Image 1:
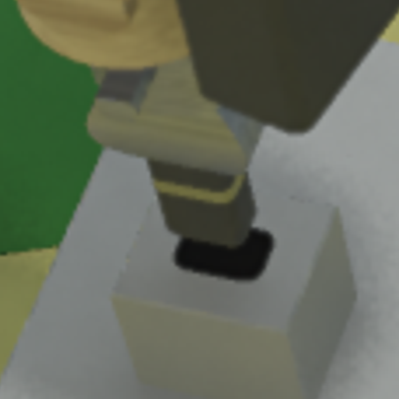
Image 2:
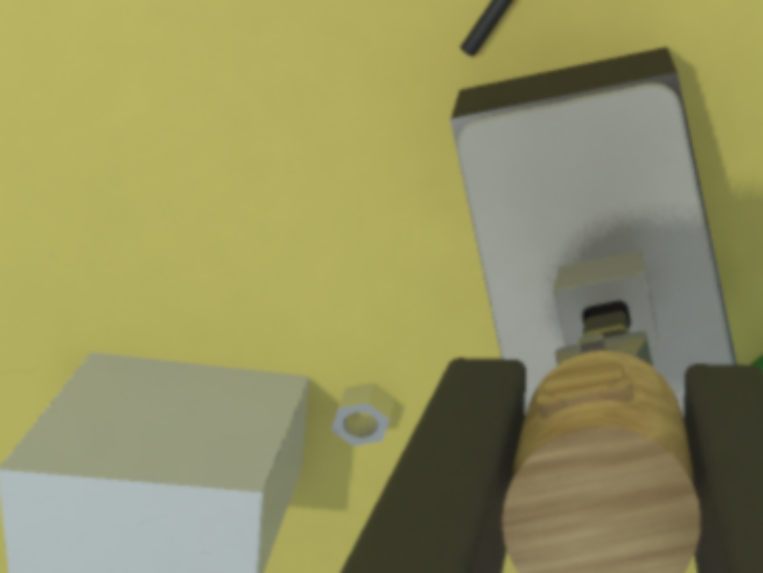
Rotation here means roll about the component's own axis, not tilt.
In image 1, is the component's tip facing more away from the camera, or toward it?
away

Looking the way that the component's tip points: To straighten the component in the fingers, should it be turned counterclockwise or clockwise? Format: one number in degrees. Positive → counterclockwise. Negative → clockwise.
-13
